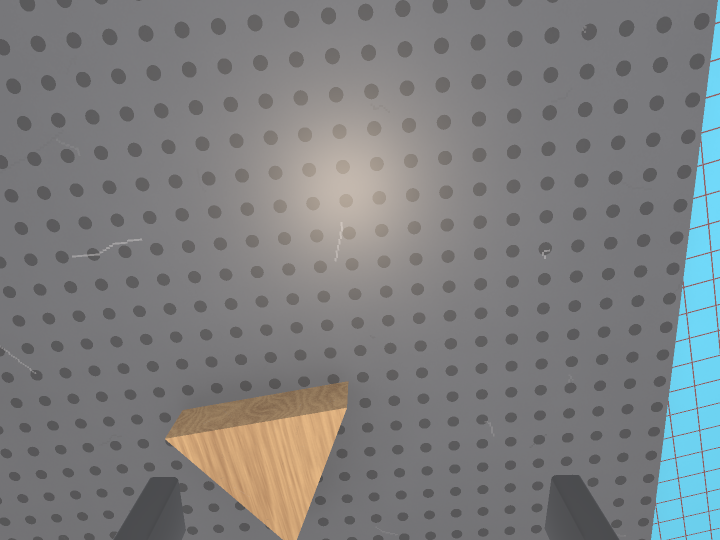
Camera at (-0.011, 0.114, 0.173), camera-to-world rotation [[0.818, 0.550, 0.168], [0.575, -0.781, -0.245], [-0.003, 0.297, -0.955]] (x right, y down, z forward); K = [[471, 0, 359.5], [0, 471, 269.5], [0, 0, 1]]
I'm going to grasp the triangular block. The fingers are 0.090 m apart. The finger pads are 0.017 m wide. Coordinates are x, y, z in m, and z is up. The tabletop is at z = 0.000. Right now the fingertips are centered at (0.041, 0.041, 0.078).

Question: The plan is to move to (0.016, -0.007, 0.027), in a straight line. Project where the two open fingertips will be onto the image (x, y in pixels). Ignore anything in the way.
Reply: (110, 452) and (354, 450)

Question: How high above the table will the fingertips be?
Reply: 0.027 m

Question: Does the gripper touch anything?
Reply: No.

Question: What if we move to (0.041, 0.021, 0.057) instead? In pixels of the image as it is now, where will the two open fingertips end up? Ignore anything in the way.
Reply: (177, 491) and (473, 490)

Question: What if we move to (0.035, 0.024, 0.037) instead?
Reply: (186, 435) and (451, 433)

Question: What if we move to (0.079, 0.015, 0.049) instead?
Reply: (278, 539) and (546, 537)

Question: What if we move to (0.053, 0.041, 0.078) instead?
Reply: (224, 522) and (579, 520)

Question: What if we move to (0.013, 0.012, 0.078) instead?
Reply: (32, 525) and (385, 524)
